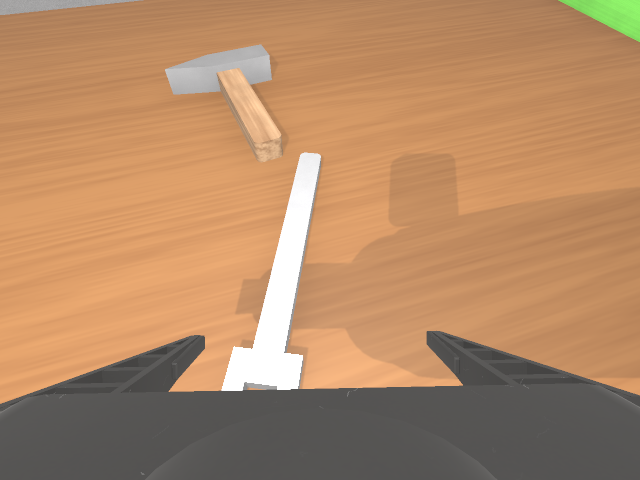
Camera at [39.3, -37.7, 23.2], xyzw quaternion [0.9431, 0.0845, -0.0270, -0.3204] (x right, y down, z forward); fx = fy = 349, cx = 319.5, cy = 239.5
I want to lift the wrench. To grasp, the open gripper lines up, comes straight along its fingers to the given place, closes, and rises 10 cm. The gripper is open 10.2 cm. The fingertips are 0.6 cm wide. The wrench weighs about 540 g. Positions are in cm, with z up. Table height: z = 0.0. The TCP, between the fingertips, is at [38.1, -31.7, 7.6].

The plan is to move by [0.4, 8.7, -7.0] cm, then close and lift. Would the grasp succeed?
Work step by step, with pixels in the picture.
Open fingertips: [276, 269] and [408, 266]
Their height above the table: 0.6 cm
Way in: a finger hits the wrench at [271, 275].
Answer: No.
